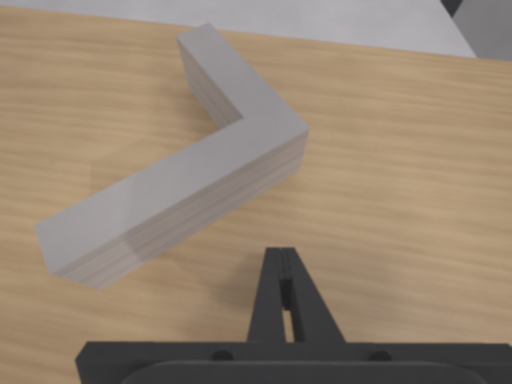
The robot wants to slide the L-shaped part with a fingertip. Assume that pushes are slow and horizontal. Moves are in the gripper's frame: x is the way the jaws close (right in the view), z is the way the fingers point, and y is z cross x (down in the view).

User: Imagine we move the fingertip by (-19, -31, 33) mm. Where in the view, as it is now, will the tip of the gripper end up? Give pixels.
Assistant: (237, 168)

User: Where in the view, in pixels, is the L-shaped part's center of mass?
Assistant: (207, 150)

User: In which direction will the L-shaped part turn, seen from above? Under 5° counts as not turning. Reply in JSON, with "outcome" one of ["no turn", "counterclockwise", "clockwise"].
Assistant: {"outcome": "counterclockwise"}
